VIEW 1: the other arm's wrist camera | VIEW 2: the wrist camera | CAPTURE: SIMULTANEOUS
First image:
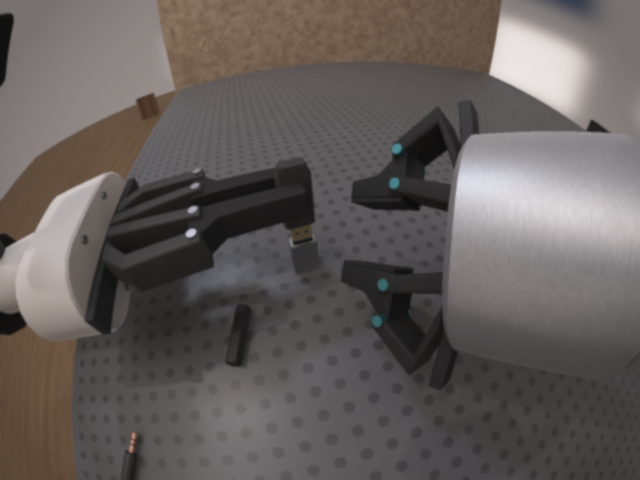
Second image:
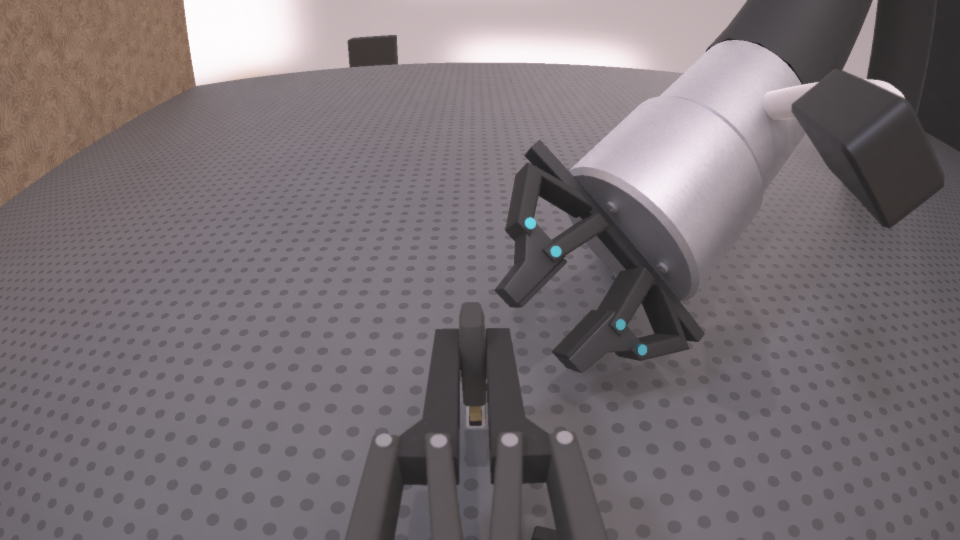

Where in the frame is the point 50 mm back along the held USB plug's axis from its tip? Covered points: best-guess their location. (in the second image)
(471, 315)

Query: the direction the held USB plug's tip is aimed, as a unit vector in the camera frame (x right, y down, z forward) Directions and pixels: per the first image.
[0.05, 0.67, 0.74]

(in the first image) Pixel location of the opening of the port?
(302, 239)

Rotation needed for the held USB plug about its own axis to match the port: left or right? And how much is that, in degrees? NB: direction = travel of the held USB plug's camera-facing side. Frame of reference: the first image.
0.0 degrees

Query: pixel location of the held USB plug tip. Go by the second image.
(475, 409)

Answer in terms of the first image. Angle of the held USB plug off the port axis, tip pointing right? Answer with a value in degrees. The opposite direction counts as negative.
1.4

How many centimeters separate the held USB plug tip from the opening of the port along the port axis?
0.30 cm

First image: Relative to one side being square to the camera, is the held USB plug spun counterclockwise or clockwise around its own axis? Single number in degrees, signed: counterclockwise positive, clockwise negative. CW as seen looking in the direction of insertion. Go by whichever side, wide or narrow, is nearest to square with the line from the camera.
8.6

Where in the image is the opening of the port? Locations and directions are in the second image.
(475, 413)

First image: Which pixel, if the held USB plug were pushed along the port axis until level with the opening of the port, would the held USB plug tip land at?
(302, 240)

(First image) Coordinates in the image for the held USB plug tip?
(301, 236)

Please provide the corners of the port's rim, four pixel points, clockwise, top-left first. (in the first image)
(291, 239), (311, 234), (313, 240), (293, 245)

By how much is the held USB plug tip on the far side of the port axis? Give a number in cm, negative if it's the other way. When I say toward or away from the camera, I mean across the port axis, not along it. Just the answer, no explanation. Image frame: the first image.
0.00

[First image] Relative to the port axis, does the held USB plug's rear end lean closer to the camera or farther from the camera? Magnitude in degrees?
farther, 0.9 degrees

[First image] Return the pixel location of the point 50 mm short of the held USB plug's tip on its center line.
(290, 163)

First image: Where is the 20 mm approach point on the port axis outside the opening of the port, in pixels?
(299, 215)

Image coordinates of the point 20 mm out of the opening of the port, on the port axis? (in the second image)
(475, 380)

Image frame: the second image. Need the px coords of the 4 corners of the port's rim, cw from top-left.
(469, 402), (481, 402), (482, 425), (469, 426)

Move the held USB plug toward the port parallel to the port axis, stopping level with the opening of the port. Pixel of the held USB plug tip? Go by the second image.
(475, 414)

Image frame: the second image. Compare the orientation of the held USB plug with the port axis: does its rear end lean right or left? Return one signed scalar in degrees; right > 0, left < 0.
-1.2
